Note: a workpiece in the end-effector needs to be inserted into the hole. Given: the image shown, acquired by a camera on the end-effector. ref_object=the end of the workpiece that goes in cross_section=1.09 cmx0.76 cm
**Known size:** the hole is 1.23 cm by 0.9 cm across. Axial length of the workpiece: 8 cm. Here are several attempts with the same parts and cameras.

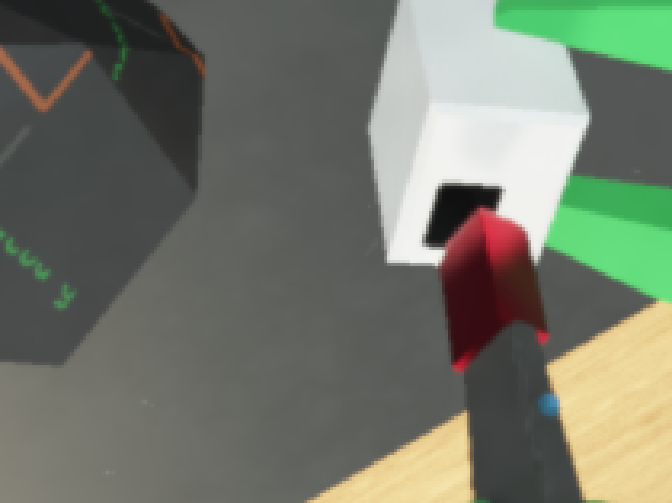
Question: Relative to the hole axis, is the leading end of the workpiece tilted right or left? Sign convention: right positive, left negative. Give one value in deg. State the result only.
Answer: 2.3
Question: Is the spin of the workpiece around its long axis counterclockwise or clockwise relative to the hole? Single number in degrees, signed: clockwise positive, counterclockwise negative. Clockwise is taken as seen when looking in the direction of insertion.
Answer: 18.7
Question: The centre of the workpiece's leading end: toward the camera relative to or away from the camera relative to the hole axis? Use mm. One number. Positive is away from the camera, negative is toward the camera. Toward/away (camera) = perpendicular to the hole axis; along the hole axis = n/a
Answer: -2.9
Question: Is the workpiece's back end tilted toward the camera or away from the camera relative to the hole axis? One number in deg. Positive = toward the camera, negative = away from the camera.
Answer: -5.4
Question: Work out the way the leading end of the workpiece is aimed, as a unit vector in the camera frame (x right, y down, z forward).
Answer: [-0.11, -0.70, 0.71]

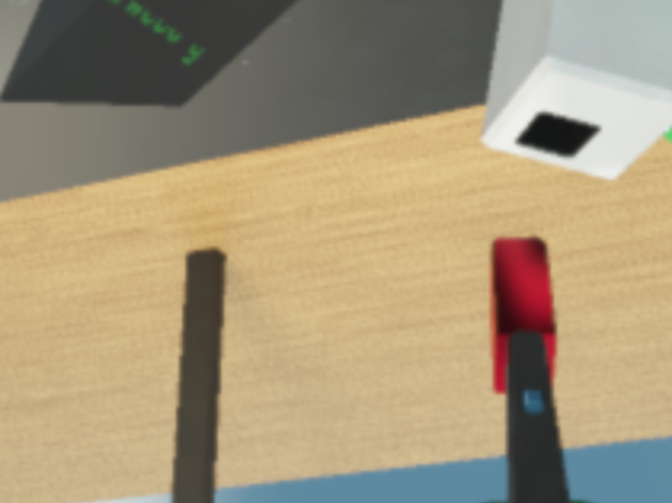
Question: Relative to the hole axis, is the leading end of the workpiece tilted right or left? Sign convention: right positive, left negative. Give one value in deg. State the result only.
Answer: -8.9
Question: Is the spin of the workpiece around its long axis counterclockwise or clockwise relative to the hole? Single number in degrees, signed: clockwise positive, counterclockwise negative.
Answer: -17.5
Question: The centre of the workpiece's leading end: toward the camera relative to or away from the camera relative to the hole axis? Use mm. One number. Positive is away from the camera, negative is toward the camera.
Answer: 0.4
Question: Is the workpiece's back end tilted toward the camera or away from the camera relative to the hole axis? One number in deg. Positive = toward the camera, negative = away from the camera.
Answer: 26.7
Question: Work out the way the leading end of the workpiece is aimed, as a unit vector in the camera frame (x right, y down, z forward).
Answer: [-0.01, -0.60, 0.80]

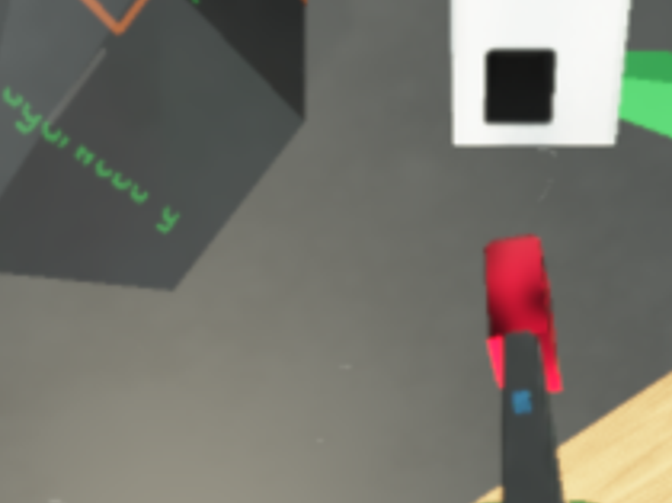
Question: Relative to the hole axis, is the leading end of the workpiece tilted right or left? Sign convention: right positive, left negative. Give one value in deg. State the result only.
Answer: 0.0
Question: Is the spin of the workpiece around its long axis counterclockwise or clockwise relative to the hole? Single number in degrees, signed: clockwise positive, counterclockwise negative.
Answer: -10.9
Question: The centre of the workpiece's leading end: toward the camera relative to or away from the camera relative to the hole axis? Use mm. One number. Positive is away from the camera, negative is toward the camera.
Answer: 23.2
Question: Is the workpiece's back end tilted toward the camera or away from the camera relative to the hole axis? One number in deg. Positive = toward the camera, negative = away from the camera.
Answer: 0.0
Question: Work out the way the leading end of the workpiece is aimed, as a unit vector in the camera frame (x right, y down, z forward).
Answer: [-0.01, -0.60, 0.80]

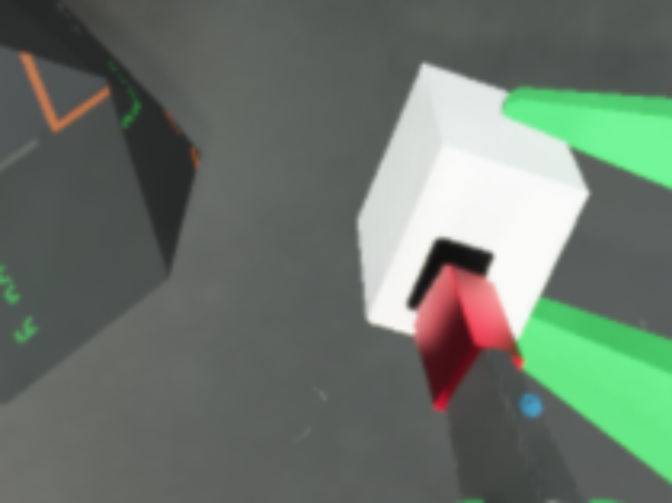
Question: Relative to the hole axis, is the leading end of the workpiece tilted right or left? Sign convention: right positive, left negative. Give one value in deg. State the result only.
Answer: -3.8
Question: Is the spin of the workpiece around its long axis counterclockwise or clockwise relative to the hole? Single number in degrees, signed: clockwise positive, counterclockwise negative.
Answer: 6.4
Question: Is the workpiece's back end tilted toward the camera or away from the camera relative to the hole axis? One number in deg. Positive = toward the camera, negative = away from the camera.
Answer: -5.7
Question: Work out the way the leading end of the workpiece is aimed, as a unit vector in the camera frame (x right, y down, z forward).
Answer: [-0.19, -0.47, 0.86]
